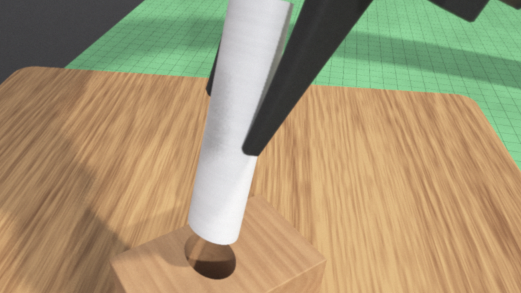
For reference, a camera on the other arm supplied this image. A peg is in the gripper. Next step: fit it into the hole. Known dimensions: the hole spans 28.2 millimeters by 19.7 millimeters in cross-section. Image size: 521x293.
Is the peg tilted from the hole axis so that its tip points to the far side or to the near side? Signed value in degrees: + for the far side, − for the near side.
-17
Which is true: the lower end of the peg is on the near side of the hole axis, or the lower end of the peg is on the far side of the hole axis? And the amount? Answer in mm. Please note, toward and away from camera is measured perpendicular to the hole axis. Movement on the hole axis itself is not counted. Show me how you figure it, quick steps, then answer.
Tip at (212,225), hole at (209,254)
Gap along the axis ≈ 17.0 mm
Pushed straight in, it lands at (213,253)
Its miss has a component of 1.2 px to the far side
Scale that way ≈ 1.8 px/mm
Offset = 1.2 / 1.8 = 0.7 mm
Answer: Far side, 0.7 mm
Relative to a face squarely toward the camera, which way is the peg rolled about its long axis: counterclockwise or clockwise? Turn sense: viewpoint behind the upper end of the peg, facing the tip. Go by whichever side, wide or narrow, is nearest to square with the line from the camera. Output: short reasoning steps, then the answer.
Across its tip, its midline runs from (190,226) to (234,225)
Square to the camera, that would run from (189,220) to (236,230)
So it's rolled about 26° counterclockwise
Answer: Counterclockwise
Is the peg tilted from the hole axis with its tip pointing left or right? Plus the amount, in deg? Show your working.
Tip at (212,225)
50 mm back along its center line: (238,105)
If it were straight, that would be at (210,119)
The difference has a component of 30.1 px right
At about 2.9 px/mm, that's 30.1 / 2.9 = 10.4 mm
Its upper end leans asin(10.4 / 50) = 12° that way, so its tip points left
Answer: Left, 12°
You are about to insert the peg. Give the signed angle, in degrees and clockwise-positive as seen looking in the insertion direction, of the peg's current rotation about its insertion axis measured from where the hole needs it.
+11°
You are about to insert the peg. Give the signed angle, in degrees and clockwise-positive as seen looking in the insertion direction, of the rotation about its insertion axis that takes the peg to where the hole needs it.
-11°
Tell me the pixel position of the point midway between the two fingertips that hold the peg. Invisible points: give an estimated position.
(229,121)
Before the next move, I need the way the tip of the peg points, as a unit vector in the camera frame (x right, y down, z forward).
[-0.21, 0.90, 0.37]
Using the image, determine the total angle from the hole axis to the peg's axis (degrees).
21°
